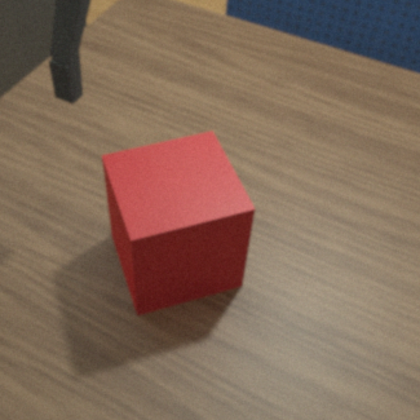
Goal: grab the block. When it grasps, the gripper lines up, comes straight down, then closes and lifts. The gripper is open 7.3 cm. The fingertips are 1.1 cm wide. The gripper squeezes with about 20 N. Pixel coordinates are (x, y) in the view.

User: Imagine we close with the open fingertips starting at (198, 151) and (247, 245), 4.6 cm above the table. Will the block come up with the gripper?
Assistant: Yes
